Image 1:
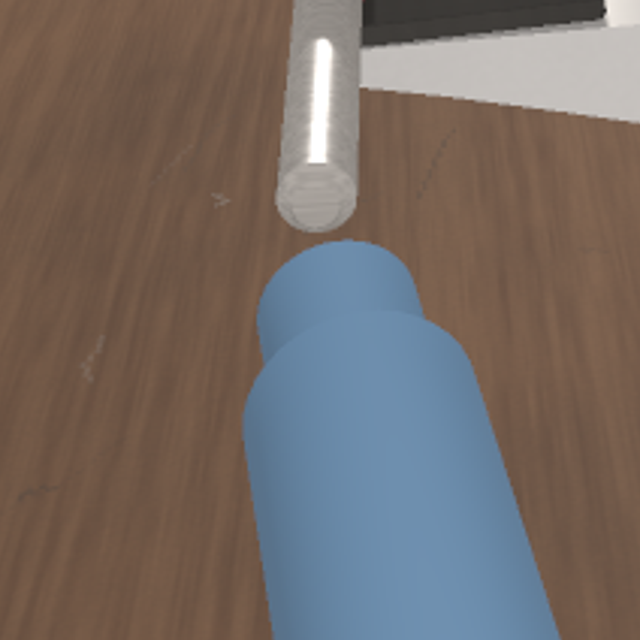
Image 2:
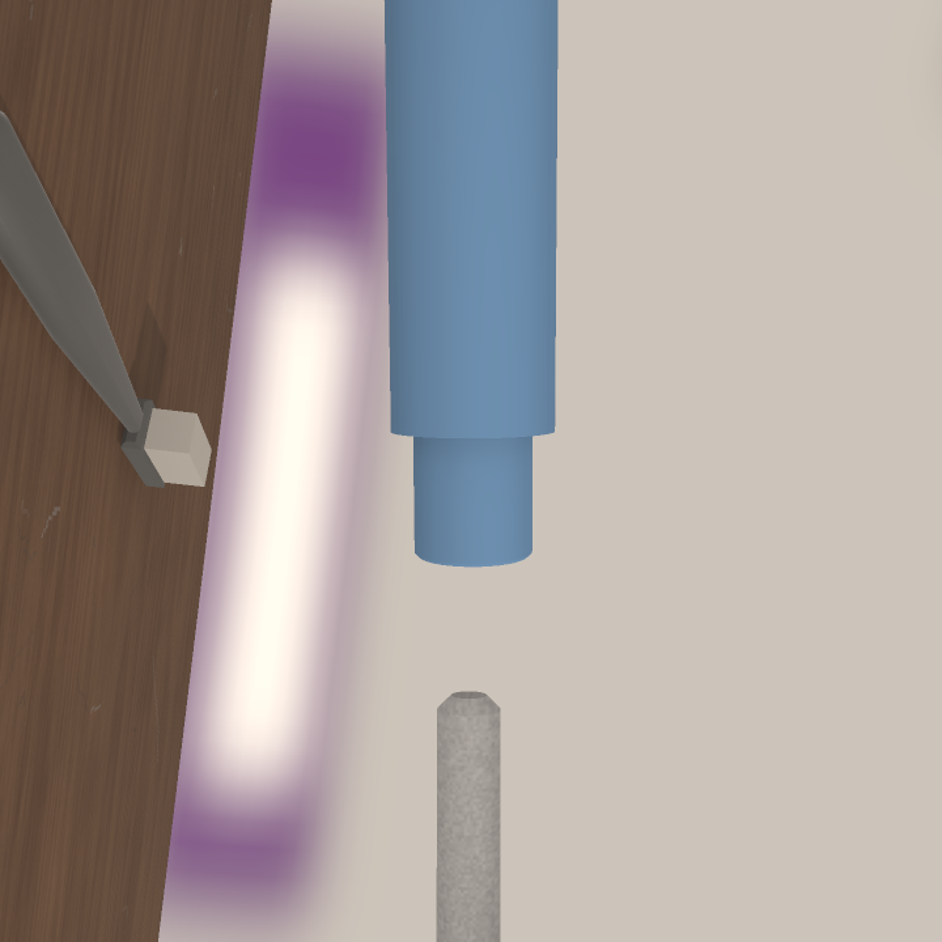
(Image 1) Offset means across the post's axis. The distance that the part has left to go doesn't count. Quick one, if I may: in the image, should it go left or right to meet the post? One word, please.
left

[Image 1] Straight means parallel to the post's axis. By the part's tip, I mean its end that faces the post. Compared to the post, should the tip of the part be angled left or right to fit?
Right.
